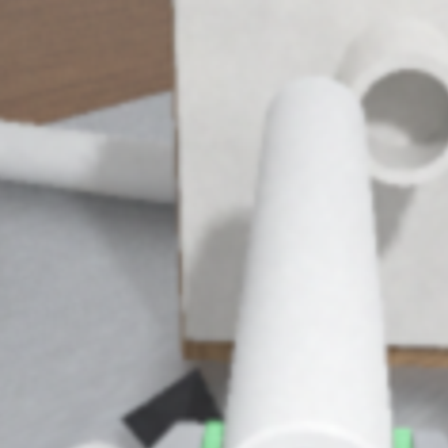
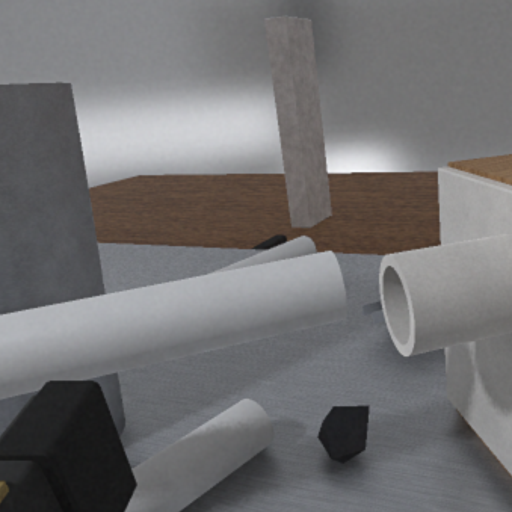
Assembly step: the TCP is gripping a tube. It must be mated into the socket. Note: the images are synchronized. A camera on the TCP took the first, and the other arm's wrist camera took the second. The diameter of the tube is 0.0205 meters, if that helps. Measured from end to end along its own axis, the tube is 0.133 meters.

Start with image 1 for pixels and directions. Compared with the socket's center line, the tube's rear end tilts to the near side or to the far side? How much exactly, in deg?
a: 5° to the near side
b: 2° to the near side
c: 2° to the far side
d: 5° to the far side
c

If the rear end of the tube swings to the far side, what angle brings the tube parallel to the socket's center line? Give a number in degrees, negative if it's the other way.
-2

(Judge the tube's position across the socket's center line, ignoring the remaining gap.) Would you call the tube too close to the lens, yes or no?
Yes
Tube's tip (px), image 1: [314, 127]
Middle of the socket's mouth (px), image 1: [406, 121]
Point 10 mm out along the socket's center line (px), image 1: [409, 135]
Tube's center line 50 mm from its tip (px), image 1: [312, 222]
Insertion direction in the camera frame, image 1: [0.02, -0.53, 0.85]
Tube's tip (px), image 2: [337, 285]
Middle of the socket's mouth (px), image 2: [395, 305]
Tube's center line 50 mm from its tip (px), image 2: [156, 323]
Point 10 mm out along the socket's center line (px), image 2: [359, 312]
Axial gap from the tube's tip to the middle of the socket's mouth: 11 mm
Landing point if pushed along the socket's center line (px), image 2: [373, 278]
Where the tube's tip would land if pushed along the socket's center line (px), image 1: [315, 112]

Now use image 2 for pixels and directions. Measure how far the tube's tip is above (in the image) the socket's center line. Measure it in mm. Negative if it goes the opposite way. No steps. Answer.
9

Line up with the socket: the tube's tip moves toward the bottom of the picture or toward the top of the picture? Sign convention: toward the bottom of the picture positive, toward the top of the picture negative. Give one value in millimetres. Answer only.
9
